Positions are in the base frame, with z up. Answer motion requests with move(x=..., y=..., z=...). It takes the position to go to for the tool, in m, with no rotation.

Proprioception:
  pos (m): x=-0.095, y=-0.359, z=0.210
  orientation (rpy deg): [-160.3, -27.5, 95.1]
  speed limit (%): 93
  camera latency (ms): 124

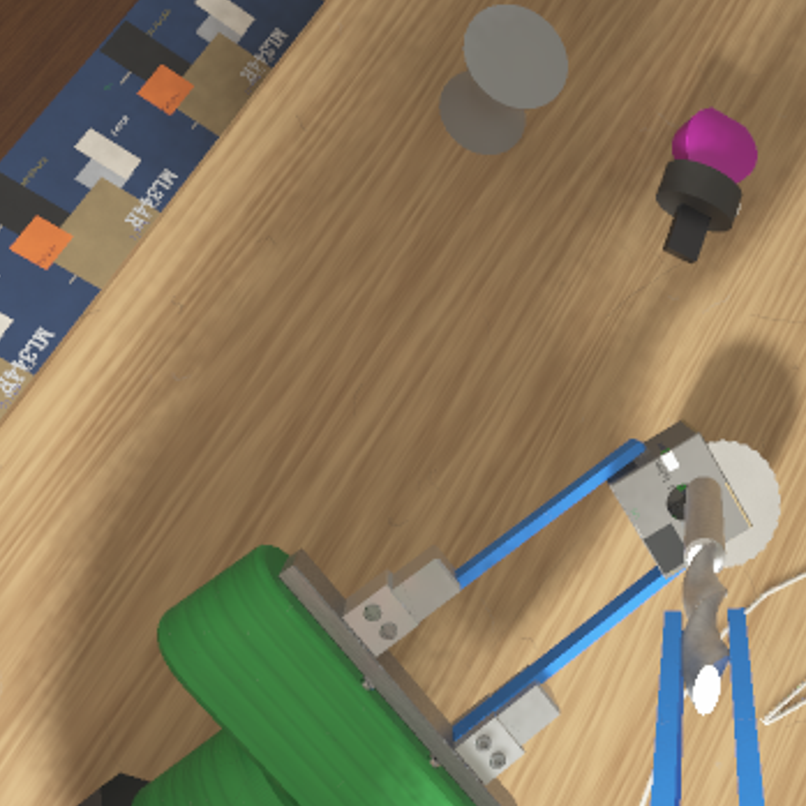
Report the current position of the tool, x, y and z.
x=-0.095, y=-0.359, z=0.210
